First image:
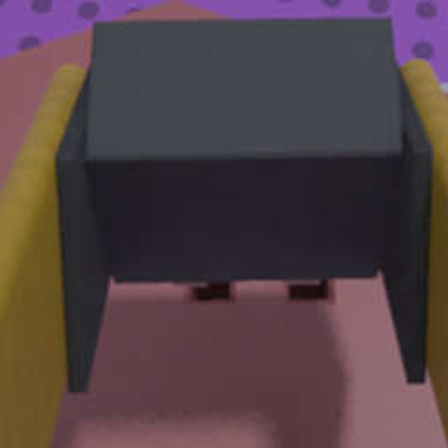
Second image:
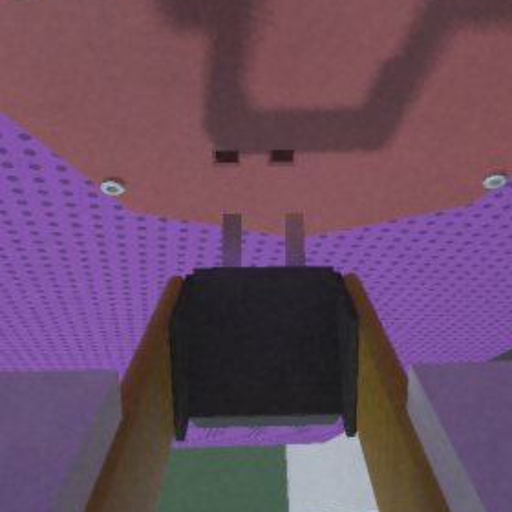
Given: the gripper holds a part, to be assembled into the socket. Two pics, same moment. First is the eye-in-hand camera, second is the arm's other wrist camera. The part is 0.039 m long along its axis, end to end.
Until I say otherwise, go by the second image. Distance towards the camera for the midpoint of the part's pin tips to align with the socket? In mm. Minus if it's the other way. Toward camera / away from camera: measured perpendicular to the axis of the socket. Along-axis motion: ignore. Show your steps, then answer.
The second image: tip at (263,217), socket at (255,158)
The first image: tip at (246,269), socket at (259,278)
Let g be the gap along the axis, d the offset away from the second image's camera, and s the offset to the right in the second image
s ≈ 1.2 mm
In the second image it looks 11.6 mm out along the axis: 0.84 g + 0.55 d = 11.6
In the first image it looks 1.0 mm out along the axis: 0.34 g + 0.94 d + 0.02 s = 1.0
Solving: g = 17.2 mm, d = -5.2 mm
=> -5.2
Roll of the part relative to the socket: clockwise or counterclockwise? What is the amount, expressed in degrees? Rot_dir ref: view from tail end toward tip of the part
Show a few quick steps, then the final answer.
Across its tip, its midline runs from (223,218) to (302,217)
Matched to the socket, that would run from (223,217) to (302,217)
So it's rolled about 1° counterclockwise
=> Counterclockwise, 1°
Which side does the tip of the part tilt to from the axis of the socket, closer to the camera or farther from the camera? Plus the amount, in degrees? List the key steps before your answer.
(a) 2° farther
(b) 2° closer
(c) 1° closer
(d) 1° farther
If it were straight, the part would be seen about 62° from end-on
It's seen about 64° from end-on
Its tail end leans 64 - 62 = 2° farther from the camera, so its tip points closer to the camera
=> b
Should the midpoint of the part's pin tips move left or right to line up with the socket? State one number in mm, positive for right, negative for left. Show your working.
Tip at (263,217), socket at (255,158)
Gap along the axis ≈ 17.3 mm
Pushed straight in, it lands at (260,144)
Its miss has a component of 5.8 px right
Scale that way ≈ 4.69 px/mm
Offset = 5.8 / 4.69 = 1.2 mm
=> -1.2
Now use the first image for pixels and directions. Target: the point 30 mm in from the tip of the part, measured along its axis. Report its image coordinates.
(244,134)
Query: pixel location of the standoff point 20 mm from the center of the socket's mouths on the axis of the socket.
(256,213)
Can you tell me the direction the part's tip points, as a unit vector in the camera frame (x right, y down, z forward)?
[-0.02, 0.59, 0.81]
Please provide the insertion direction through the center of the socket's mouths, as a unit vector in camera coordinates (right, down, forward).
[0.00, 0.56, 0.83]
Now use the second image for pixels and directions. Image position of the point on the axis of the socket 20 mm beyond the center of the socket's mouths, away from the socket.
(257,241)
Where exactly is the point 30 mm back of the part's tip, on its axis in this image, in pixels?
(265,371)
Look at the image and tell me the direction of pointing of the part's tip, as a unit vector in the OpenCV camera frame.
[-0.03, -0.91, 0.41]
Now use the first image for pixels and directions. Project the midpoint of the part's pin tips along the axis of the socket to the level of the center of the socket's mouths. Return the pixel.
(249,321)
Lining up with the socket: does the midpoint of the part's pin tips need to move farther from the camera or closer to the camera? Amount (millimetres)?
Farther, 5.2 mm
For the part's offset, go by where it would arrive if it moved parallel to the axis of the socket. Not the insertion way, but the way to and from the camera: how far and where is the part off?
5.2 mm too close to the camera
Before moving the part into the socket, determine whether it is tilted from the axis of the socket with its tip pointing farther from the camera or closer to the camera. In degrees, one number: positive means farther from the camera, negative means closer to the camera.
-2
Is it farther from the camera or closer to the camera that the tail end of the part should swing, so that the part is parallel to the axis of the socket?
Closer
